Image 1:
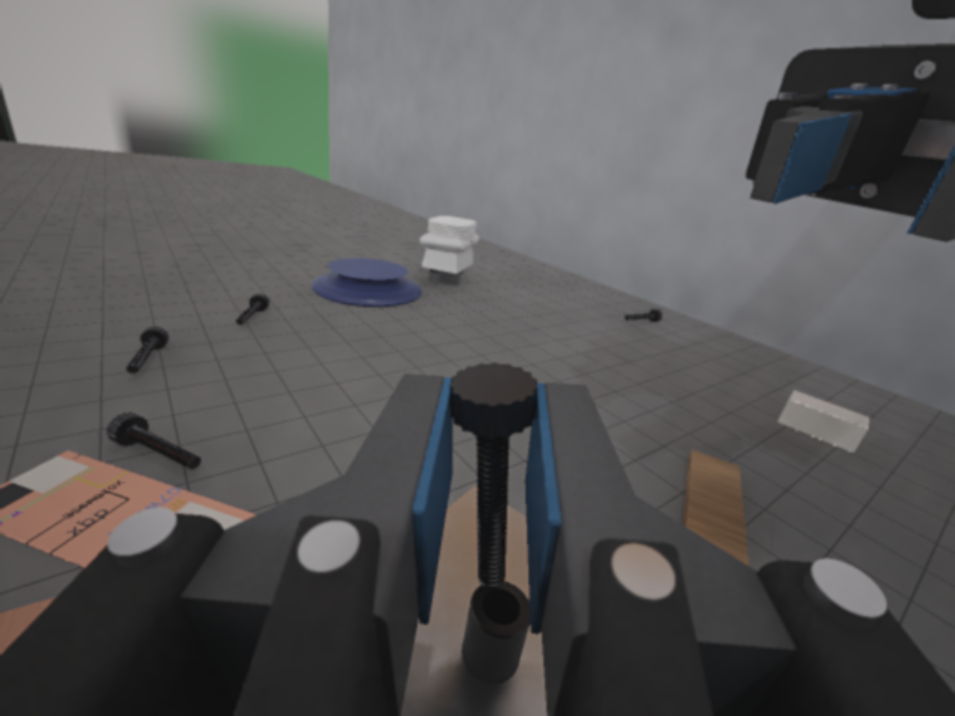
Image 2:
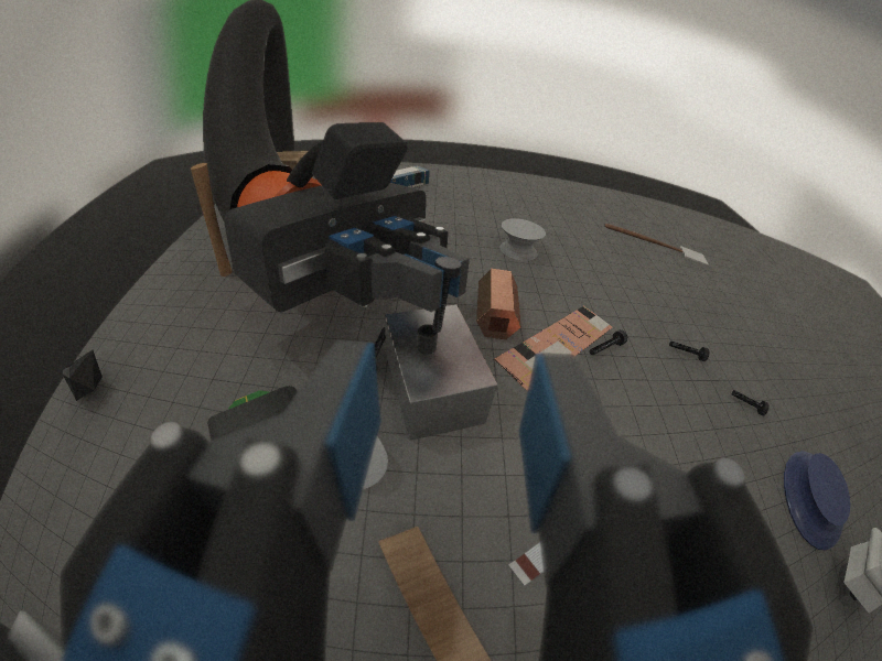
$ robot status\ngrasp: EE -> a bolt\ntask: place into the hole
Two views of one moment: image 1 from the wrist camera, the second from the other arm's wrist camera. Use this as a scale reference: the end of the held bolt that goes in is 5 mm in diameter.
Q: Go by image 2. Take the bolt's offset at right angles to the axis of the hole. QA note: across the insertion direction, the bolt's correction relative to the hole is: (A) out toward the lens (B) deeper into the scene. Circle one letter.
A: B
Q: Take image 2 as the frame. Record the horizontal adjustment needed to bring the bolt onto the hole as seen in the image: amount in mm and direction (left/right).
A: 4.4 mm left
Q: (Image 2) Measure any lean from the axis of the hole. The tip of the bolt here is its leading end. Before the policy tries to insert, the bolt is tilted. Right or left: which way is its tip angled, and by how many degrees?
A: Left, 4 degrees
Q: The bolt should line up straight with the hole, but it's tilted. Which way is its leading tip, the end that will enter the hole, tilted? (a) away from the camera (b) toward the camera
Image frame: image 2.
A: b
